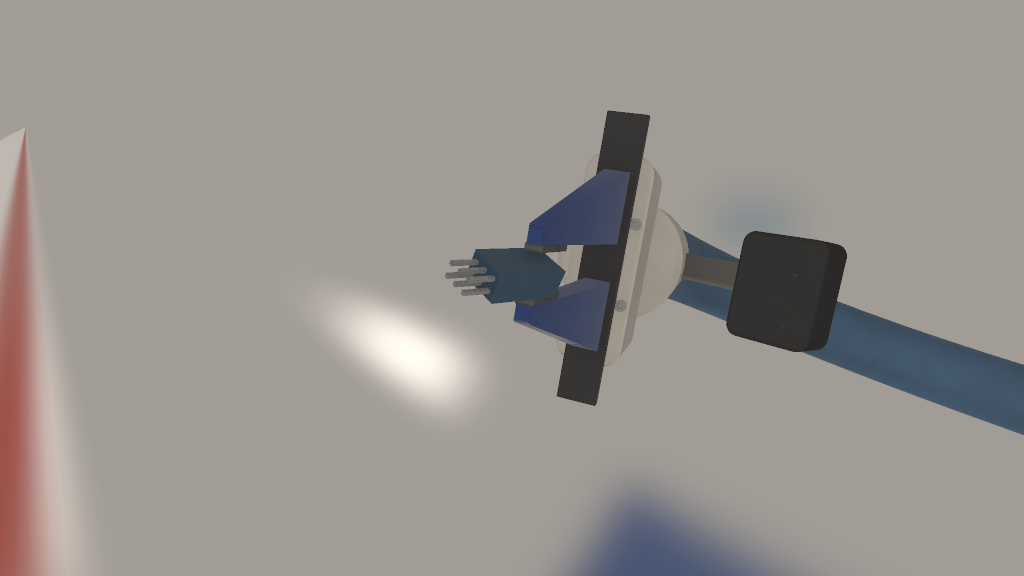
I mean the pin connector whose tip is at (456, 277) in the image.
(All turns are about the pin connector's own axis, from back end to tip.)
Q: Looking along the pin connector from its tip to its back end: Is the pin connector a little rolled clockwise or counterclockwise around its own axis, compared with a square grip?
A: Clockwise

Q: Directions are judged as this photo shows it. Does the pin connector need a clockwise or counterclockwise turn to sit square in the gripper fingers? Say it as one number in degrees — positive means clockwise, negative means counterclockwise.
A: -22.9

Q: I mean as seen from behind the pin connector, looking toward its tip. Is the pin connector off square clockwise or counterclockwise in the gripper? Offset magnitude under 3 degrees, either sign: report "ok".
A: Counterclockwise
